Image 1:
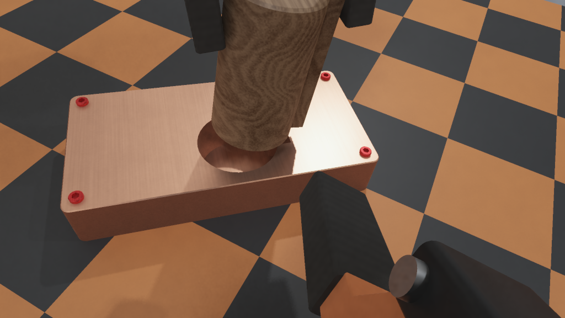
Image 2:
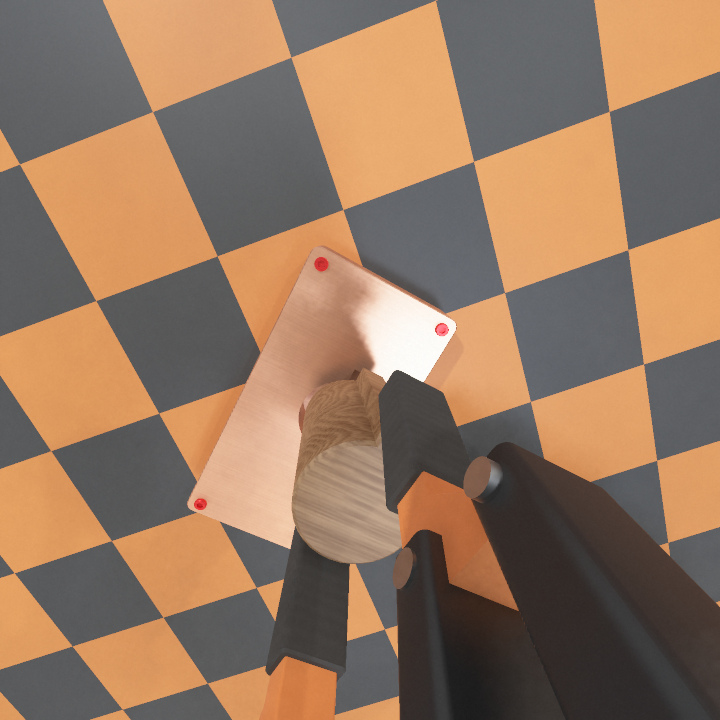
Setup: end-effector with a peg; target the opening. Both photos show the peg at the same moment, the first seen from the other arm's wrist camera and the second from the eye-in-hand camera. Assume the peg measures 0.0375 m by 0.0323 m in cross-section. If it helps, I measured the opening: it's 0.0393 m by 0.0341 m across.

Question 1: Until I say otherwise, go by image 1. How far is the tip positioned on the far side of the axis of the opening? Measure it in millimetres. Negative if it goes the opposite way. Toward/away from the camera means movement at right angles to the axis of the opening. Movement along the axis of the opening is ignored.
1.1
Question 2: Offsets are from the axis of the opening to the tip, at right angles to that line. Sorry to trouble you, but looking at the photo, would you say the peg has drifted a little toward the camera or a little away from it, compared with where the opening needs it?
away
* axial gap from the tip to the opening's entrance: 9.3 mm
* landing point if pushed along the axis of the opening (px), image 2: (346, 409)
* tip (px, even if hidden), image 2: (346, 419)
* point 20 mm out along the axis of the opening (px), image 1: (238, 105)
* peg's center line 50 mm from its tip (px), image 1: (273, 10)
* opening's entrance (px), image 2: (340, 420)
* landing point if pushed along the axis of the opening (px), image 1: (250, 139)
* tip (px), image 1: (251, 123)
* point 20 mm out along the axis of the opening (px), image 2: (339, 445)
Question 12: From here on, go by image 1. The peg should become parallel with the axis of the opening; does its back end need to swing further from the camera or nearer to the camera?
nearer
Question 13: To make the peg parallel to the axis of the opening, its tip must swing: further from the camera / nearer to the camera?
further
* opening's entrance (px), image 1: (237, 140)
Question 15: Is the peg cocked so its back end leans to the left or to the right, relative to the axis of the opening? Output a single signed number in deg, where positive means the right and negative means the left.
7
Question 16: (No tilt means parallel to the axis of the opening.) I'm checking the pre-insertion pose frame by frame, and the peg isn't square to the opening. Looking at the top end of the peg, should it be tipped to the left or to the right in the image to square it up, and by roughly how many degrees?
To the left, about 7°
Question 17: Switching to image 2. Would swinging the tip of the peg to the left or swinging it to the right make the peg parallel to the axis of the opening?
right
